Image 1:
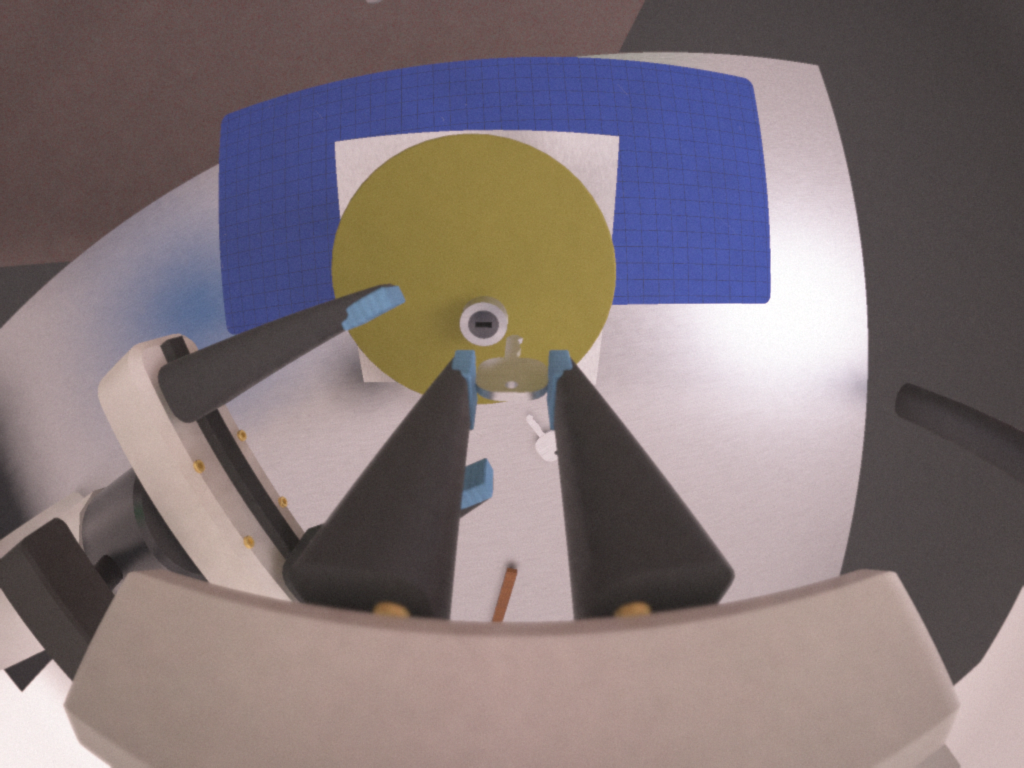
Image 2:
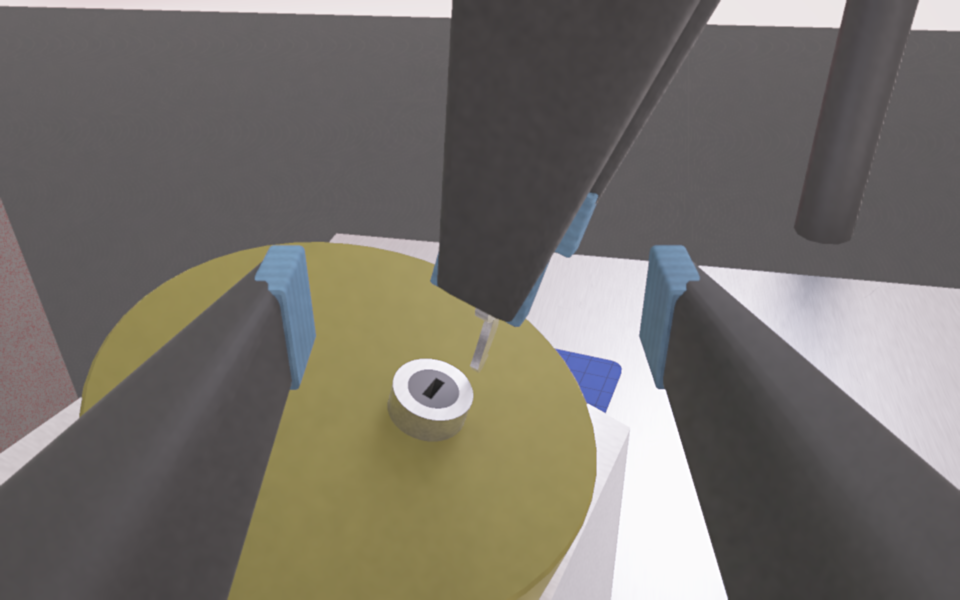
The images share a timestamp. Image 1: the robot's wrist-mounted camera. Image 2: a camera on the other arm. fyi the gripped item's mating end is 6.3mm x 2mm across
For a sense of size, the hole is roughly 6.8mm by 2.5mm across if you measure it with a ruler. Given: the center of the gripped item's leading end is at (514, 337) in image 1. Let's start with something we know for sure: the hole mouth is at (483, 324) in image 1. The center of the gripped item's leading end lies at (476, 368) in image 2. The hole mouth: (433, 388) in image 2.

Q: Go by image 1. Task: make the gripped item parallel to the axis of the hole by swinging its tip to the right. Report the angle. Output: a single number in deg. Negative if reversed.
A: -2

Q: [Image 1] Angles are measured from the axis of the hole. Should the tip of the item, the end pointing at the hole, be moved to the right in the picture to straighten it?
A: No

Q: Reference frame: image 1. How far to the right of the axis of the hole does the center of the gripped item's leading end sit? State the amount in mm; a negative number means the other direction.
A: +12.7

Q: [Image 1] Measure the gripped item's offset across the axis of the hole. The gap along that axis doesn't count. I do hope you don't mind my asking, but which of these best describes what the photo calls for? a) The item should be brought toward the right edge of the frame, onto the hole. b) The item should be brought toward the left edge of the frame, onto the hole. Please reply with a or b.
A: b

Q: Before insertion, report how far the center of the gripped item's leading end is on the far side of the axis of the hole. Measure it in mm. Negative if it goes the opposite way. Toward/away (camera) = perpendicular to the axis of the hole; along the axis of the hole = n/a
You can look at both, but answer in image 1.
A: +4.4

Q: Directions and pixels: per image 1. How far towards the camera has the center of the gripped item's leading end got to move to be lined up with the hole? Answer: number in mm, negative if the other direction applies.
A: +4.4
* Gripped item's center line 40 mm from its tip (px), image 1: (511, 389)
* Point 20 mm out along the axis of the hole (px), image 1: (480, 347)
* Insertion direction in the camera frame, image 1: [0.00, -0.52, 0.85]
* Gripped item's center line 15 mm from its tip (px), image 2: (491, 324)
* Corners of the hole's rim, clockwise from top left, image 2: (435, 377), (445, 382), (431, 399), (421, 394)
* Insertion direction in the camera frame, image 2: [-0.25, 0.74, 0.62]
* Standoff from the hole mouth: 0.2 mm
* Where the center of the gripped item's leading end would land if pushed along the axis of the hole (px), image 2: (476, 369)
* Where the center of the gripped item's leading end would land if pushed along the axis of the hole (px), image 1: (514, 336)
